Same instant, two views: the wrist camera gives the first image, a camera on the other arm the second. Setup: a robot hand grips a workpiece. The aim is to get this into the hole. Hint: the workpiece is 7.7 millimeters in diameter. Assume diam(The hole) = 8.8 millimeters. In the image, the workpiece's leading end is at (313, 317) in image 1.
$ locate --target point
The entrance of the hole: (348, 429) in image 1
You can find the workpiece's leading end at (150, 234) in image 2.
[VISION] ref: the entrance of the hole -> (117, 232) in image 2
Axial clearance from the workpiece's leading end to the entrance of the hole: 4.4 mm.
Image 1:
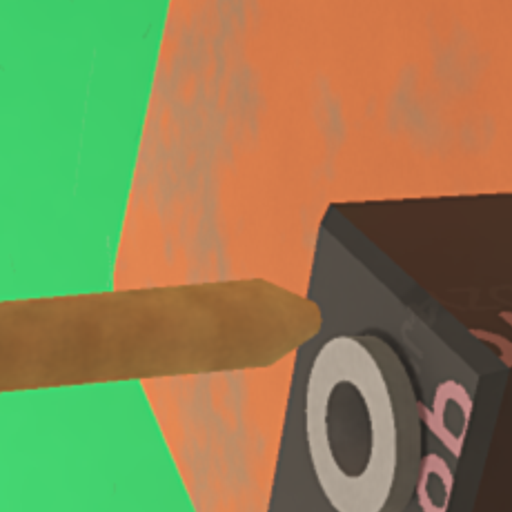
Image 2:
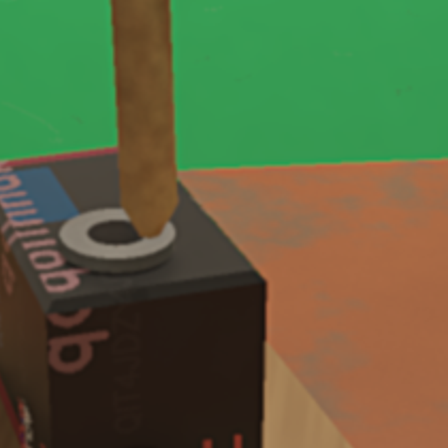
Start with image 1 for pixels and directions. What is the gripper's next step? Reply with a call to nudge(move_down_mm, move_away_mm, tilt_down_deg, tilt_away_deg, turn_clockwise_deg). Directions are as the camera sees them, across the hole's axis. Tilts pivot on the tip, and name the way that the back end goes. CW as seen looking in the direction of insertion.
nudge(10.0, 4.4, -1, 1, 0)
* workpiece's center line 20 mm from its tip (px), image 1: (90, 338)
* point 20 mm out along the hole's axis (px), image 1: (131, 445)
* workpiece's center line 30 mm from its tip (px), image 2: (141, 21)
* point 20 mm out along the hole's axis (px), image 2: (114, 101)
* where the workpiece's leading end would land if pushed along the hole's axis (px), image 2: (150, 263)
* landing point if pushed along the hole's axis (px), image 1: (361, 314)

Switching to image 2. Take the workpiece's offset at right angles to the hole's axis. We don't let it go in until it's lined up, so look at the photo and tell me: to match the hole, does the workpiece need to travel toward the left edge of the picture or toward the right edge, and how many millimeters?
Toward the left edge, 4.6 mm

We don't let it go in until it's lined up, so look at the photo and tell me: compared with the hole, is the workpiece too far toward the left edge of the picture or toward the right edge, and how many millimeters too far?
Toward the right edge, 4.6 mm
